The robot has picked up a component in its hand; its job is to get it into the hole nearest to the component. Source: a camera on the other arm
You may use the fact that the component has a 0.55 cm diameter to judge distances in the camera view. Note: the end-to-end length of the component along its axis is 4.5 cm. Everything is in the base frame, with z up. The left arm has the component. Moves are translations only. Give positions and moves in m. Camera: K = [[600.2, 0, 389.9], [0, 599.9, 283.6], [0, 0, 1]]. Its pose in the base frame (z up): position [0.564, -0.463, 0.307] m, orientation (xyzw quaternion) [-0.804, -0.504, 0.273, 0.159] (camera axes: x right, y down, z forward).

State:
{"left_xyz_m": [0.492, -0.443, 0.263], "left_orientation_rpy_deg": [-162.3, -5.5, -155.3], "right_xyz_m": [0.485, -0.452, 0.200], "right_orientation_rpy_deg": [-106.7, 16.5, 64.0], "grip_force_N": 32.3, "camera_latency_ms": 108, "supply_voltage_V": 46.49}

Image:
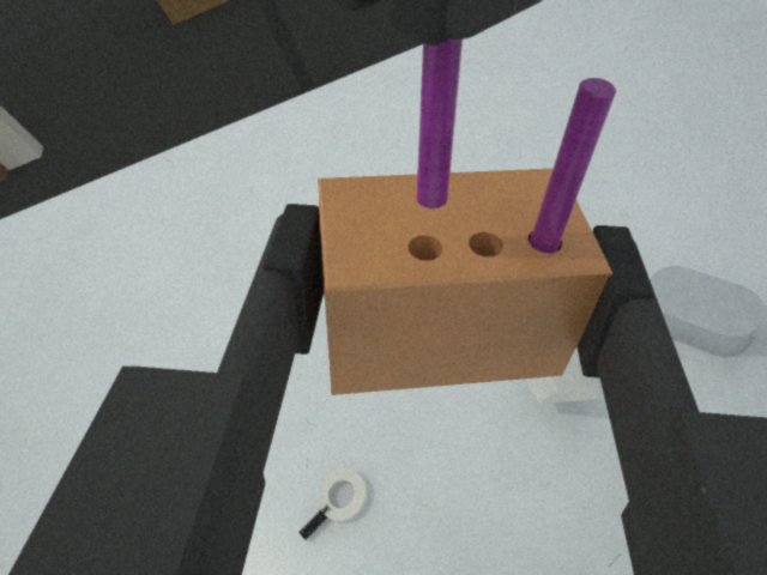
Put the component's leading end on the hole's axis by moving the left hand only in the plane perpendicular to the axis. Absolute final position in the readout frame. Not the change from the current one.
[0.493, -0.443, 0.263]
